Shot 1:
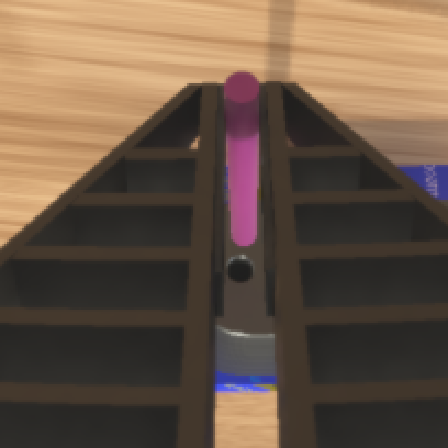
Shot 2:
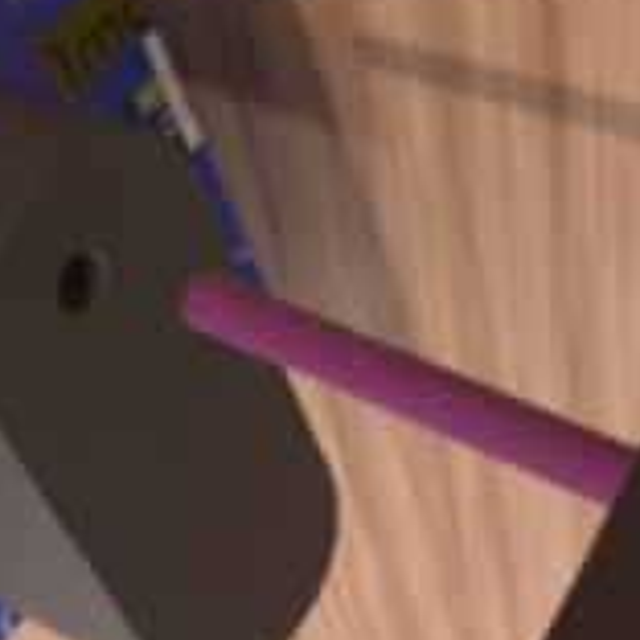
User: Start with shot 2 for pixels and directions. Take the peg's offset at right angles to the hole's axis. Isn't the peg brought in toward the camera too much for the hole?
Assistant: No
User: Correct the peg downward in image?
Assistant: Yes
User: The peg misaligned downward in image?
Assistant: No
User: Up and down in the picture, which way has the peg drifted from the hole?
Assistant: Up
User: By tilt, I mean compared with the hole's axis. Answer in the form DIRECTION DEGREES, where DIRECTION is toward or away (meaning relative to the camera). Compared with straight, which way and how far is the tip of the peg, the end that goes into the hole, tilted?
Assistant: away 5
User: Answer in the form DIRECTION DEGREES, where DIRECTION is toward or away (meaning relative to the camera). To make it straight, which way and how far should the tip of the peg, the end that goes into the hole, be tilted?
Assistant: toward 5
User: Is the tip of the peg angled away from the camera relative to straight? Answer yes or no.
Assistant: yes
